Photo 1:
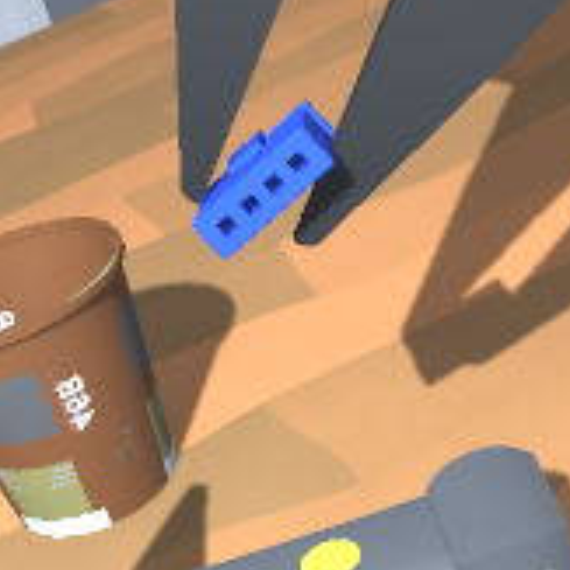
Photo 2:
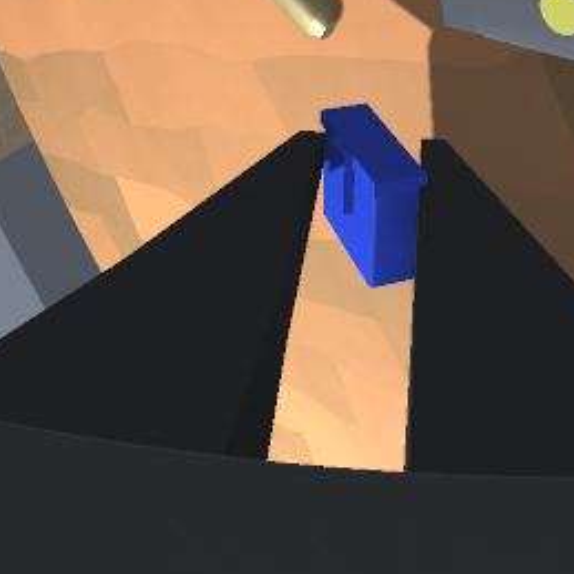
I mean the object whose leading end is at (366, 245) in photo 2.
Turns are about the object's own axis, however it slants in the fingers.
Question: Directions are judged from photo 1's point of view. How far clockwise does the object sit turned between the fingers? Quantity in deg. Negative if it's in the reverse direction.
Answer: 25
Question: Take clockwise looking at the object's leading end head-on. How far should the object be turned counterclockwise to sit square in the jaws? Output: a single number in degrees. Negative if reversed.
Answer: 25
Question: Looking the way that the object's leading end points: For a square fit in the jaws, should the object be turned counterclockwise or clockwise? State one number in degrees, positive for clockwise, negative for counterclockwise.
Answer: 25
